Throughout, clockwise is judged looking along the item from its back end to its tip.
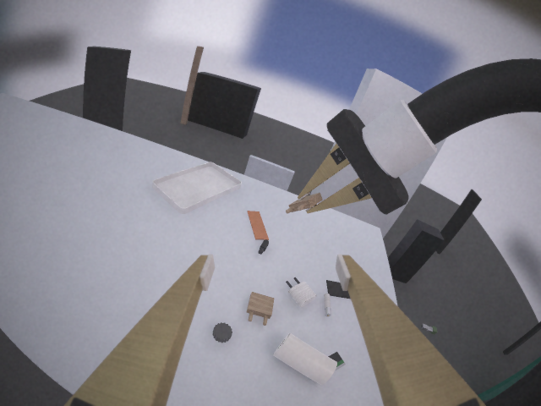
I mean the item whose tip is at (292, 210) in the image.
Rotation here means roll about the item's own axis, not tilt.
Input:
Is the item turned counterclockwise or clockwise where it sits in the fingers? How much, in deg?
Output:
Counterclockwise, 15°
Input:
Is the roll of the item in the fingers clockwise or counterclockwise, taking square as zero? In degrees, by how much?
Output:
Counterclockwise, 15°
